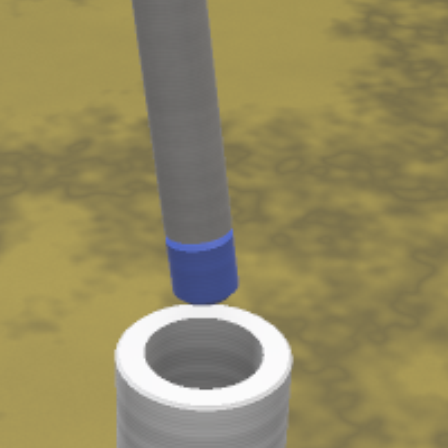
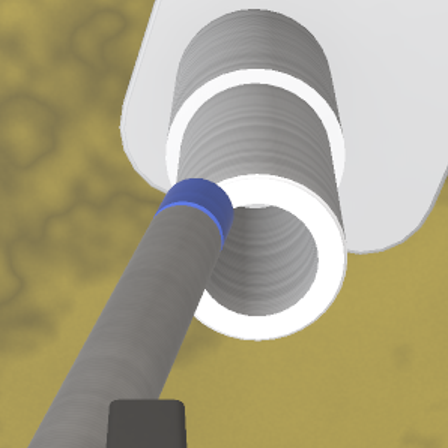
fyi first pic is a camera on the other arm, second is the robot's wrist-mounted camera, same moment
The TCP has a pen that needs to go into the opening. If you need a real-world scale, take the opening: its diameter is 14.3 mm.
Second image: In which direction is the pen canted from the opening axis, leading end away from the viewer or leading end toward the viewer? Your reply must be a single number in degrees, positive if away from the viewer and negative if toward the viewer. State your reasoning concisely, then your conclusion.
Leading end at (199, 208)
30 mm back along its center line: (142, 326)
If it were straight, that would be at (191, 319)
The difference has a component of 9.8 px away from the viewer
At about 9.42 px/mm, that's 9.8 / 9.42 = 1.0 mm
Its tail end leans asin(1.0 / 30) = 2° that way, so its leading end points toward the viewer
Answer: -2
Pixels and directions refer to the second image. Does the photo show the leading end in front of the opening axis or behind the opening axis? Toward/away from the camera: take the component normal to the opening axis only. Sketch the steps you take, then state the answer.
The second image: leading end at (199, 208), opening at (257, 261)
The first image: leading end at (206, 293), opening at (204, 352)
Let g be the gap along the axis, d the offset away from the second image's camera, and s the offset to the right in the second image
s ≈ -6.8 mm
In the second image it looks -6.1 mm out along the axis: 0.38 g + 0.92 d + 0.05 s = -6.1
In the first image it looks 7.3 mm out along the axis: 0.8 g - 0.42 d - 0.42 s = 7.3
Solving: g = 1.9 mm, d = -7.0 mm
Answer: in front
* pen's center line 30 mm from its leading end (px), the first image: (177, 62)
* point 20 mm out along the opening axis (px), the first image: (208, 207)
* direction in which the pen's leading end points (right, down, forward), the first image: [0.10, 0.83, 0.55]
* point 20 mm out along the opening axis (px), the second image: (259, 334)
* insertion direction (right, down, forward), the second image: [0.00, -0.49, 0.87]
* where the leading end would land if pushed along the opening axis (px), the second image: (200, 203)
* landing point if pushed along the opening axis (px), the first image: (206, 305)
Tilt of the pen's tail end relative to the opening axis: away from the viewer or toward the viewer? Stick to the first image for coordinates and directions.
away
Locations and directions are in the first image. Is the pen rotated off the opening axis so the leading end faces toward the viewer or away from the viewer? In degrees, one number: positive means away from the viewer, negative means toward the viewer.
-5
